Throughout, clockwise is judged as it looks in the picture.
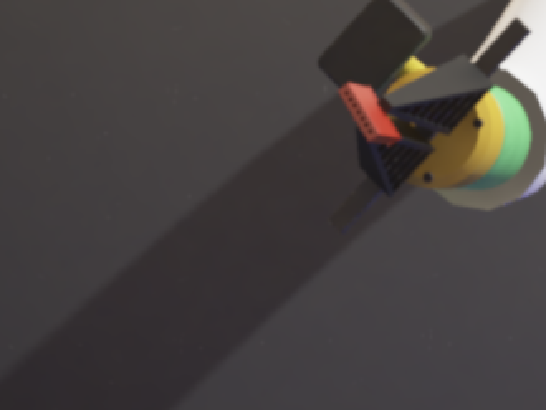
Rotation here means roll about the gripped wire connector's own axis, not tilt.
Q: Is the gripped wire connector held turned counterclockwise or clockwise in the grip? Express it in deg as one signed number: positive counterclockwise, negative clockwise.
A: -13
